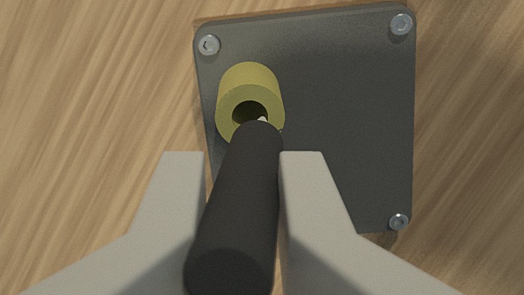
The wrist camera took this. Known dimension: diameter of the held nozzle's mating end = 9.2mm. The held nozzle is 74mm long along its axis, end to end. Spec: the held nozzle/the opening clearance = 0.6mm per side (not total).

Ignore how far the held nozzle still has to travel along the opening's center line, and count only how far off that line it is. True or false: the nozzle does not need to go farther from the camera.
True
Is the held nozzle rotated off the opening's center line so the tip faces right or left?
right
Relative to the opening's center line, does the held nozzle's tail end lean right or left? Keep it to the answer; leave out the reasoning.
left
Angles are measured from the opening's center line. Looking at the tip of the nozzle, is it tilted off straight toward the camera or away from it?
Away
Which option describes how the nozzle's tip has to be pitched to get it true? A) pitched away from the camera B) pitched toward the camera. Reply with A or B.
B
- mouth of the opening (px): [249, 117]
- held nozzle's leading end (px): [262, 119]
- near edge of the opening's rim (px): [248, 100]
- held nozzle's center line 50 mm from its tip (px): [244, 200]
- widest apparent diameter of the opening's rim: 37 px
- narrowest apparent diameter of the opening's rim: 34 px
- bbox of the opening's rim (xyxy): [231, 100, 268, 134]
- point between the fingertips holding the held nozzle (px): [241, 190]
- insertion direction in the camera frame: [0.01, -0.37, 0.93]
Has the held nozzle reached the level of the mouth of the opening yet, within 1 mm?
yes
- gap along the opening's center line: 0.3 mm
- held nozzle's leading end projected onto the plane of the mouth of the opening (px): [262, 119]
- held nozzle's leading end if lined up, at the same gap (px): [249, 117]
